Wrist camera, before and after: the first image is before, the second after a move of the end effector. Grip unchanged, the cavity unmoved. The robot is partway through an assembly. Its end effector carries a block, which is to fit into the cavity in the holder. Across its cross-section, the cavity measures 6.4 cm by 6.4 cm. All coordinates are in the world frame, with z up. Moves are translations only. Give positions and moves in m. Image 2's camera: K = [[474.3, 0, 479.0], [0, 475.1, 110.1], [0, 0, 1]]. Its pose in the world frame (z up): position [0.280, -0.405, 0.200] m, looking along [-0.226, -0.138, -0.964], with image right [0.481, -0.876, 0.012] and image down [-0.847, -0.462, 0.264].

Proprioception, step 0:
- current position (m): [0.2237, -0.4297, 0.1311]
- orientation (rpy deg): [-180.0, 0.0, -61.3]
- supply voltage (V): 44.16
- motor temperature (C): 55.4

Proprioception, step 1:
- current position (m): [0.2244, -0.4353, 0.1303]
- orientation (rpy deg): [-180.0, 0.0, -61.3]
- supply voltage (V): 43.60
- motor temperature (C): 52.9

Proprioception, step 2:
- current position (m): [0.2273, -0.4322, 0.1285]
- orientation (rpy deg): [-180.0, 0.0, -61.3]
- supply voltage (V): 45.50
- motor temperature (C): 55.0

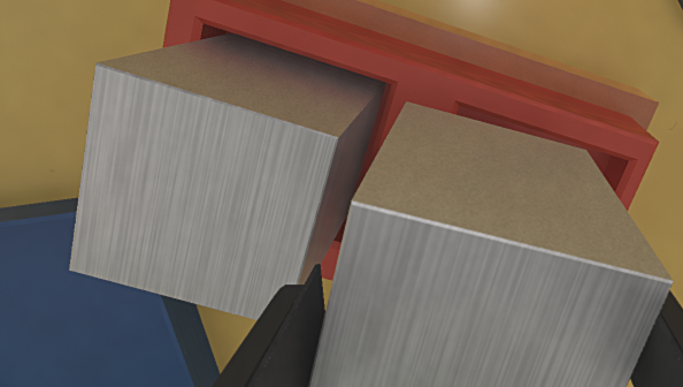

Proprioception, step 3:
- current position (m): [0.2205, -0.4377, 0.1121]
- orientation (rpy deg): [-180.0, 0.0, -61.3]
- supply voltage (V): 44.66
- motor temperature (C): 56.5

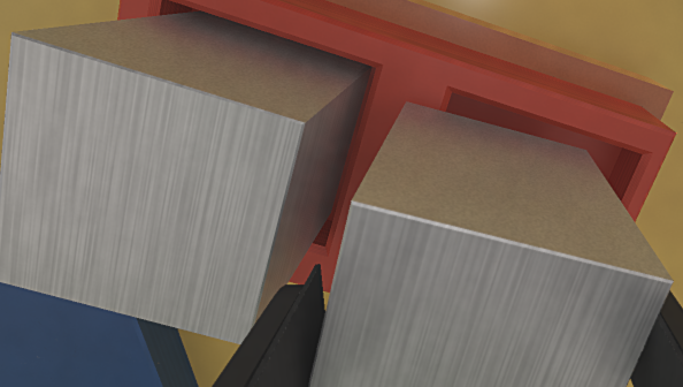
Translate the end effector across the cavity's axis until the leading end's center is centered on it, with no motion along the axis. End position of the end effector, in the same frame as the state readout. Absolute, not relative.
[0.2238, -0.4517, 0.1121]

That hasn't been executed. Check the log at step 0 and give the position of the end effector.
[0.2237, -0.4297, 0.1311]

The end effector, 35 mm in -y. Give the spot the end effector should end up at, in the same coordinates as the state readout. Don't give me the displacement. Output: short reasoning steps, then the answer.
Now at [0.2205, -0.4377, 0.1121]
Move by [0.0000, -0.0350, 0.0000]
x: 0.2205 + 0.0000 = 0.2205
y: -0.4377 - 0.0350 = -0.4727
z: 0.1121 + 0.0000 = 0.1121
Final answer: [0.2205, -0.4727, 0.1121]
